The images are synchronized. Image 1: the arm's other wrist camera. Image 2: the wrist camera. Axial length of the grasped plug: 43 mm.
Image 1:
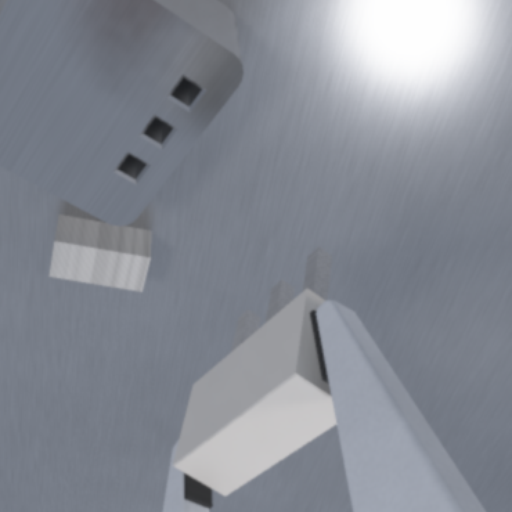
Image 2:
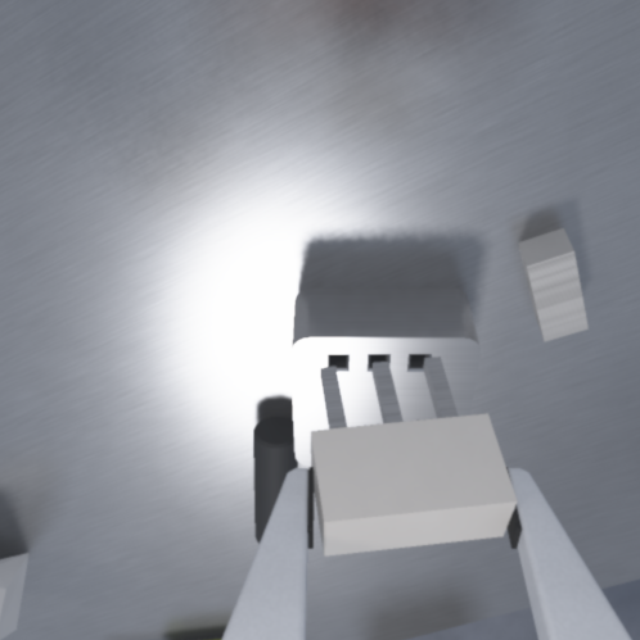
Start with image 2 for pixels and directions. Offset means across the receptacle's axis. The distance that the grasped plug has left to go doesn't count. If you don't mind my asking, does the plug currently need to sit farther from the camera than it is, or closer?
farther
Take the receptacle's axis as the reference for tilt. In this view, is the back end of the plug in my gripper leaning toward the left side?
No
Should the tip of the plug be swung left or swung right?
It should be swung right.
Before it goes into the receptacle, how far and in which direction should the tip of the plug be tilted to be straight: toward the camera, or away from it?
10.2° away from the camera
